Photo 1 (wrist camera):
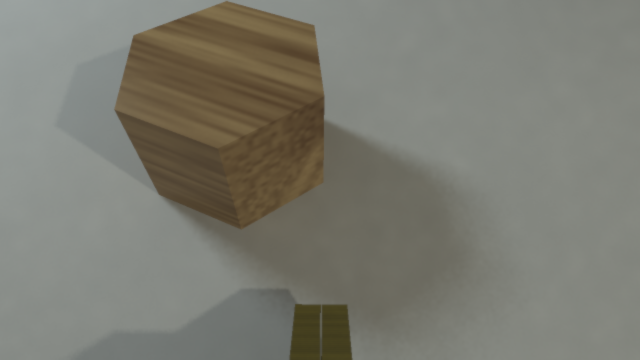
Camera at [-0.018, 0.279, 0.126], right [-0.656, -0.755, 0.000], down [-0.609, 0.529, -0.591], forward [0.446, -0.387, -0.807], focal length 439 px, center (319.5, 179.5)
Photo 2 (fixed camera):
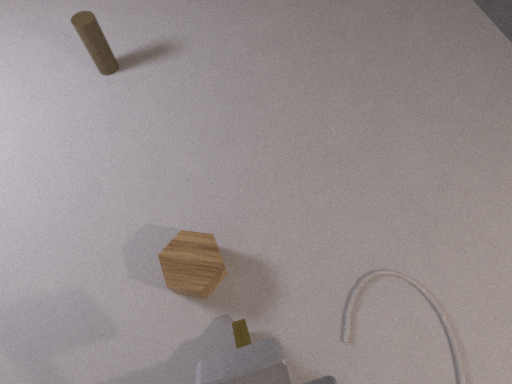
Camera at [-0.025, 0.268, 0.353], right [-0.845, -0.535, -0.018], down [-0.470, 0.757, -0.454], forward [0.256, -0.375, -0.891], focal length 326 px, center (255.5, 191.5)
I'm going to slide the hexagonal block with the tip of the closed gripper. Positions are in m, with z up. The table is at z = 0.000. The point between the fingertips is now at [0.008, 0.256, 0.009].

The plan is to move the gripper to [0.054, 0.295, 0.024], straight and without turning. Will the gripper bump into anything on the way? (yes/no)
no
